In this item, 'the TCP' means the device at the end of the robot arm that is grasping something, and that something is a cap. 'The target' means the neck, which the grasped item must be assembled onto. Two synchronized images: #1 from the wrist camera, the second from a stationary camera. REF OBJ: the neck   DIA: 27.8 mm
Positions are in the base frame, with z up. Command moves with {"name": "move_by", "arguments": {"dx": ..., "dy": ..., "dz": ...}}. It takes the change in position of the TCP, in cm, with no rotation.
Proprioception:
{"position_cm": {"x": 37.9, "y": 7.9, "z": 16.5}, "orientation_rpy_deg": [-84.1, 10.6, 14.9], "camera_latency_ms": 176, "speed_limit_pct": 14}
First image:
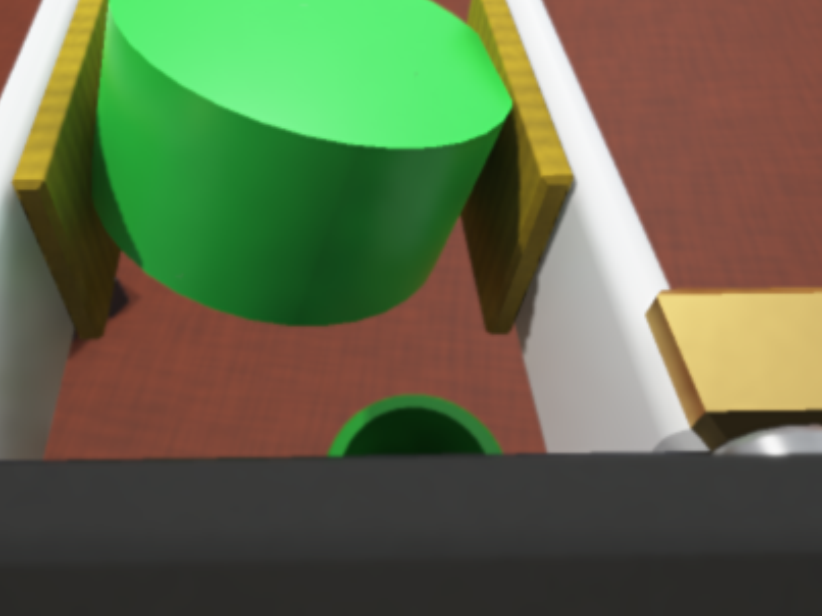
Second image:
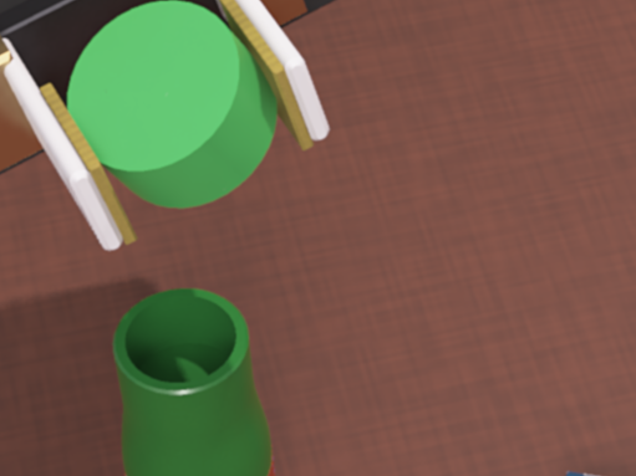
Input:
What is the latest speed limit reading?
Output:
14%
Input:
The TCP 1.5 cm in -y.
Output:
{"name": "move_by", "arguments": {"dx": 0.0, "dy": -1.5, "dz": 0.0}}
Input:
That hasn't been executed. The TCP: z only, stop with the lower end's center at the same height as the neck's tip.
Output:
{"name": "move_by", "arguments": {"dx": 0.0, "dy": 0.0, "dz": -6.1}}
